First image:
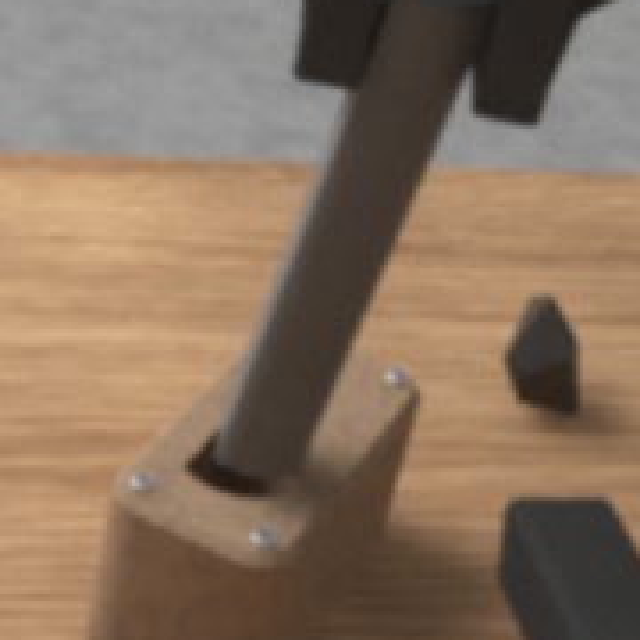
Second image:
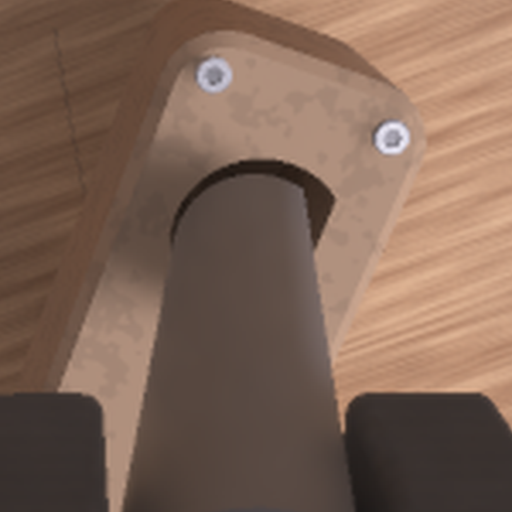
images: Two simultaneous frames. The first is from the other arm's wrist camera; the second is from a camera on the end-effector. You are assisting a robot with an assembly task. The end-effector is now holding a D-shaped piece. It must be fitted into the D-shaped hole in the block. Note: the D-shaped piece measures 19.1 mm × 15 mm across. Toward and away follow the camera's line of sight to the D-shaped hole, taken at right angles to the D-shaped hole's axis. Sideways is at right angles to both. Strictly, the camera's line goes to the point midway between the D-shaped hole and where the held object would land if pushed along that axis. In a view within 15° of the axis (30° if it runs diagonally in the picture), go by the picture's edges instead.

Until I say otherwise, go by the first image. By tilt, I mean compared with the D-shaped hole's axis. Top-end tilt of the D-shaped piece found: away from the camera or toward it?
The top end is tilted 1.8° toward the camera.
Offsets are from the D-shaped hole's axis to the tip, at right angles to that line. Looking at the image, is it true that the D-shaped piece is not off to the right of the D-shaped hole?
No
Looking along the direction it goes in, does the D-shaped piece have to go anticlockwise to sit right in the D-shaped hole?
No
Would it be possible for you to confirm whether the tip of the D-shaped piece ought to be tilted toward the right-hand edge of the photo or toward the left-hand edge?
It ought to be tilted toward the right-hand edge.
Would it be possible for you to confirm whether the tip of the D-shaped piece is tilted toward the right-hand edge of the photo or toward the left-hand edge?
It is tilted toward the left-hand edge.
